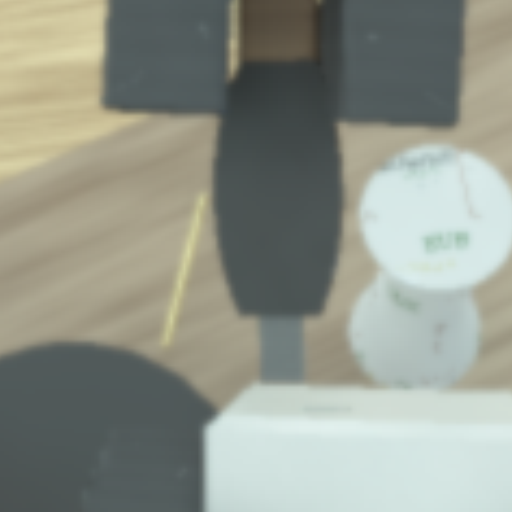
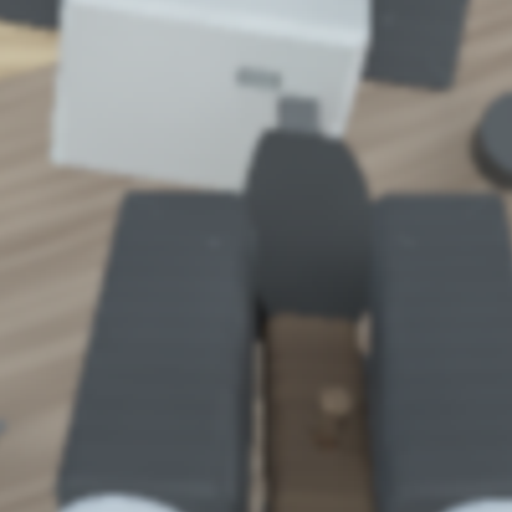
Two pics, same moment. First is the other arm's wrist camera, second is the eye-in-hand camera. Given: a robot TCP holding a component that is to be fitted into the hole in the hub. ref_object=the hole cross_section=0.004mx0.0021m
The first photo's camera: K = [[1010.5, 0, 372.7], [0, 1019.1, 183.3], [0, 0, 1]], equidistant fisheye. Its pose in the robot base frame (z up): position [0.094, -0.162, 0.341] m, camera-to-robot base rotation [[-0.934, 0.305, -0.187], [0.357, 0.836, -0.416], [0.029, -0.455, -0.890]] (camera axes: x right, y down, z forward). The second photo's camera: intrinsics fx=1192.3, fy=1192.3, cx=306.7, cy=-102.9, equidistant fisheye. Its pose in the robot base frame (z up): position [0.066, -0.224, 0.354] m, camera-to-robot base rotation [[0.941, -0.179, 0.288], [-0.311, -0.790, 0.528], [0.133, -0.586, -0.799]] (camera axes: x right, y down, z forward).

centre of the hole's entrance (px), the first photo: (325,409)
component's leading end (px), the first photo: (282,381)
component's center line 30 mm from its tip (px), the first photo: (278,10)
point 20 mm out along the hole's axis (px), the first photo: (333,158)
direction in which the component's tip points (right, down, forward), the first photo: [0.02, 1.00, -0.07]
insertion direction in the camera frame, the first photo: [-0.03, 1.00, -0.07]
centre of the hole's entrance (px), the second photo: (258,79)
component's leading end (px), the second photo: (297,102)
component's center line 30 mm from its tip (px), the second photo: (312,389)
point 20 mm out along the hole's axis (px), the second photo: (247,248)
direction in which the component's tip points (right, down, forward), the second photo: [-0.04, -0.52, 0.86]
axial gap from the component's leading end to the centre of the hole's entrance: 2 mm
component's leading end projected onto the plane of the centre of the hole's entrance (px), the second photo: (298,87)
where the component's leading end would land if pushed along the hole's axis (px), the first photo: (282,407)

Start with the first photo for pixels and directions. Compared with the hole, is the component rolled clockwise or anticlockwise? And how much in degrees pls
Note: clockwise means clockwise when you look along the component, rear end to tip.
Hard to tell from this view: probably between 24 degrees clockwise and 14 degrees anticlockwise. A closer look or another angle would help.

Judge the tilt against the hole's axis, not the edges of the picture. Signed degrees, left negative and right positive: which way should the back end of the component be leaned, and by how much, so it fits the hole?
+3°

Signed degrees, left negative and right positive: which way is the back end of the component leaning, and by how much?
-3°

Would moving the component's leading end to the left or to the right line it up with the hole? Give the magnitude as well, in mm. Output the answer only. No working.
right, 3 mm

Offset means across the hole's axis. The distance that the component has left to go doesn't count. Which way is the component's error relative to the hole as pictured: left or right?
Left

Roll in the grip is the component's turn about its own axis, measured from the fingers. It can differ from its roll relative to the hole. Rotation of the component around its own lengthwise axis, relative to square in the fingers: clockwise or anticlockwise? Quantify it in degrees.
Can't tell exactly from this view: somewhere between 35 degrees clockwise and 3 degrees anticlockwise. A closer look or another angle would help.

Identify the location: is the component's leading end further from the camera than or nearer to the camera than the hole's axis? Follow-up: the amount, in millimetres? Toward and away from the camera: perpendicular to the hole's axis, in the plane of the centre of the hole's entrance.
further, 1 mm
